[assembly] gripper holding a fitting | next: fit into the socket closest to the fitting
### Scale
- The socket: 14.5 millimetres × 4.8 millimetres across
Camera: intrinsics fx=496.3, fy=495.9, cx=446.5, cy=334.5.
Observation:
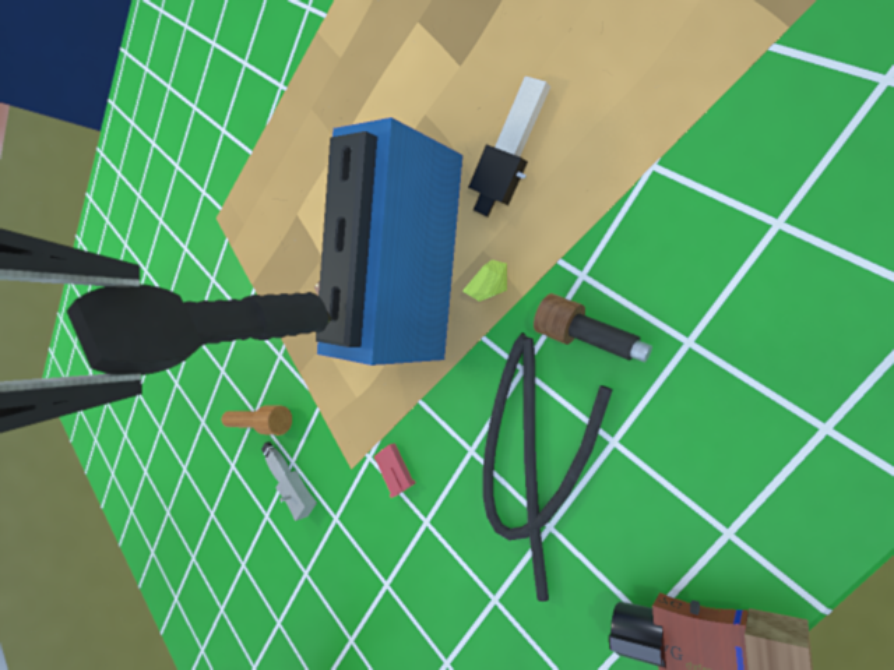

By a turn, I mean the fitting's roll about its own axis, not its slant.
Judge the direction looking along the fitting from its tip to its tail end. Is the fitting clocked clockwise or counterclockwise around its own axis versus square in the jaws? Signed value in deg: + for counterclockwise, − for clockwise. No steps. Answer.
-30
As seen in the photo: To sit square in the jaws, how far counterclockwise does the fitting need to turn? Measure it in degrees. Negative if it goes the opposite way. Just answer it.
-30
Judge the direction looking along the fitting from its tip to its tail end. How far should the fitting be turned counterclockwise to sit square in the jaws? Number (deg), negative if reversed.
30
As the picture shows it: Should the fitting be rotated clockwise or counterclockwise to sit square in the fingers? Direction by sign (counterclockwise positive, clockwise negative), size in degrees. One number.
-30
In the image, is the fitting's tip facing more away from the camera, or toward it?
away
